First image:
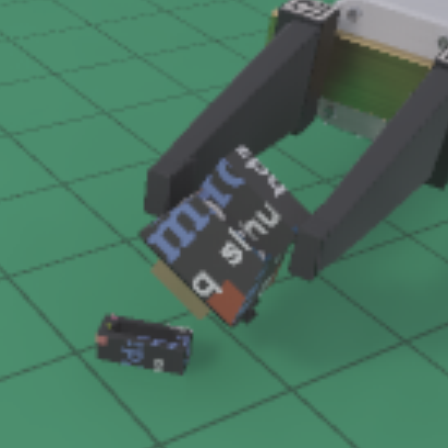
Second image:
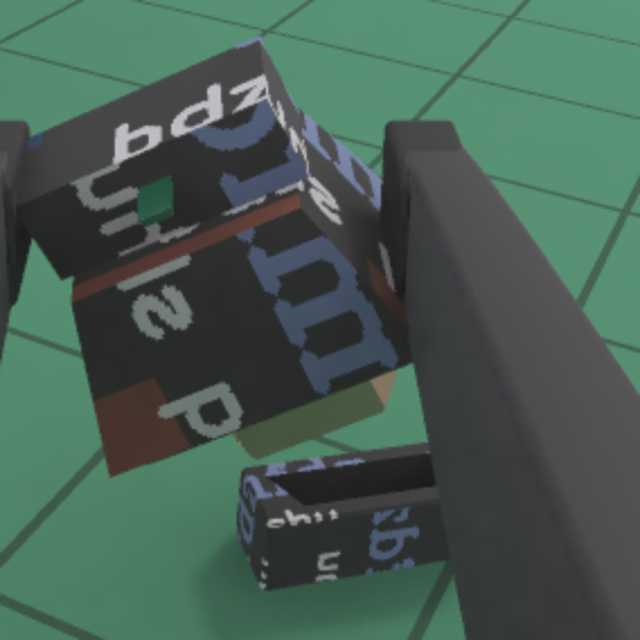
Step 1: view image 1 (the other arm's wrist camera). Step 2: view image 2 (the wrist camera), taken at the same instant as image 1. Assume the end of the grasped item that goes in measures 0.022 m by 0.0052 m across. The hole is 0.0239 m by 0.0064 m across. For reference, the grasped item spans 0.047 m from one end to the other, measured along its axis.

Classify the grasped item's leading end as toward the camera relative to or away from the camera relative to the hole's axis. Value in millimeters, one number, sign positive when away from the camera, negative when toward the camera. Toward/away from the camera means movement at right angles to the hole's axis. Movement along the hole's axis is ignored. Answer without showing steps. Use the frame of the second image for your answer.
-8.1

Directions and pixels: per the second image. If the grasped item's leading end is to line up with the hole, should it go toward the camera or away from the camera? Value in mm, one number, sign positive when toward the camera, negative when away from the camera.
-8.1

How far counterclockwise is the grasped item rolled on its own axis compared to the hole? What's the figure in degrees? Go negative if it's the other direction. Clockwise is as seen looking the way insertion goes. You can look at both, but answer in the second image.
-17

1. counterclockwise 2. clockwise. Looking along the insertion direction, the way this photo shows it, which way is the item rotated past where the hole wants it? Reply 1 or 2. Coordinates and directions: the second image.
2

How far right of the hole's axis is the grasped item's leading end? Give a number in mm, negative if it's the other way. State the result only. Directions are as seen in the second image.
-6.2

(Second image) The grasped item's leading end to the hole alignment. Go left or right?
Right

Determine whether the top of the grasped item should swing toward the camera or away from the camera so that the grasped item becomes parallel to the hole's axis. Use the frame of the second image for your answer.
Away

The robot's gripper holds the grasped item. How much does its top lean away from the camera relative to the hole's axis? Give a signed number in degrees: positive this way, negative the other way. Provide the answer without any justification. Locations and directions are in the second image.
-12

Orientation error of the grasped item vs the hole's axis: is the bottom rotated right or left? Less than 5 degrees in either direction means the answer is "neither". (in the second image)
Right

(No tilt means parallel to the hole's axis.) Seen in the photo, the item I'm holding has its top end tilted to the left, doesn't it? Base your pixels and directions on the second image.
Yes

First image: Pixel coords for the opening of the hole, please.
(145, 331)

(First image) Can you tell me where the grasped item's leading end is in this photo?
(178, 292)

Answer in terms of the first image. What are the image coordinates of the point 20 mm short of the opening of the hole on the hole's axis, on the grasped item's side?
(147, 277)

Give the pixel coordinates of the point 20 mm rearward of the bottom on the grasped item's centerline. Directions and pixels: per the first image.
(215, 251)

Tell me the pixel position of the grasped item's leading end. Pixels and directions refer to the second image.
(317, 421)

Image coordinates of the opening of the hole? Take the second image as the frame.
(361, 479)

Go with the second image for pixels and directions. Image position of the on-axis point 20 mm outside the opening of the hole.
(379, 346)

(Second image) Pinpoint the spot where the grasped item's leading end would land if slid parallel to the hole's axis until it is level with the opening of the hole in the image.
(307, 512)

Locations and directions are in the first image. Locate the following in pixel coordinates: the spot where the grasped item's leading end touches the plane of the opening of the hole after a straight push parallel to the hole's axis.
(176, 328)
